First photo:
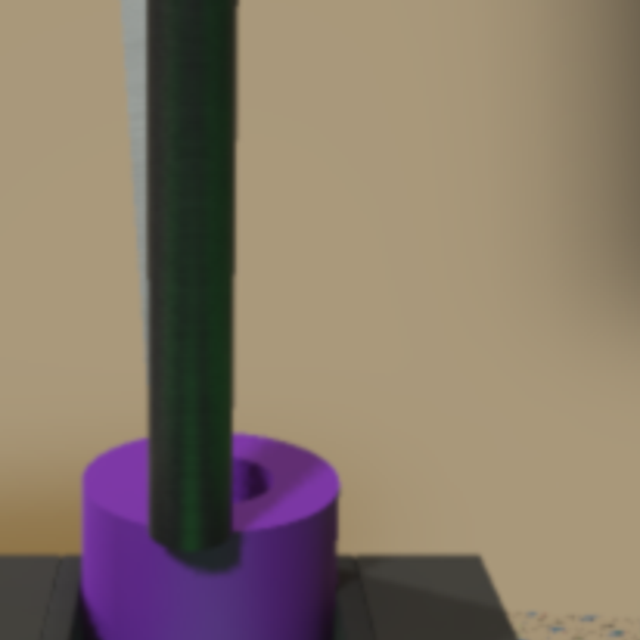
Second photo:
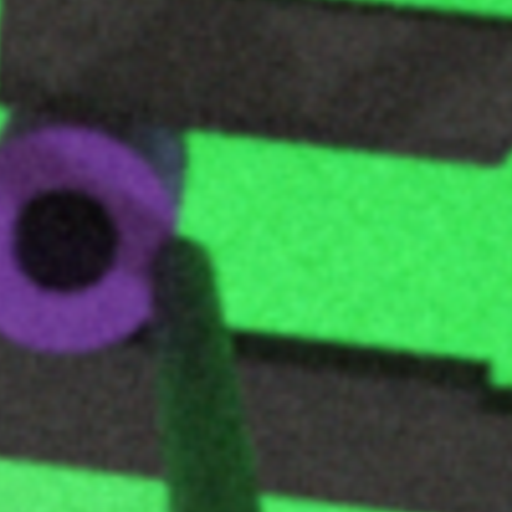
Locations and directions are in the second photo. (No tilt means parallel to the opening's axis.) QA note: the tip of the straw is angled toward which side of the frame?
Left
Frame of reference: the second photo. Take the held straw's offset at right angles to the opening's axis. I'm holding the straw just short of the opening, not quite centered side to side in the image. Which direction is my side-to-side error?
Rightward.
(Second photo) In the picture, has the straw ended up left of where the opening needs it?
No
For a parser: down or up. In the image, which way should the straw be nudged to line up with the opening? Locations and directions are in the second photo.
up
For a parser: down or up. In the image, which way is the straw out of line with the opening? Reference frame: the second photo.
down
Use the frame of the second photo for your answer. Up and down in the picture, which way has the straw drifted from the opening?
Down
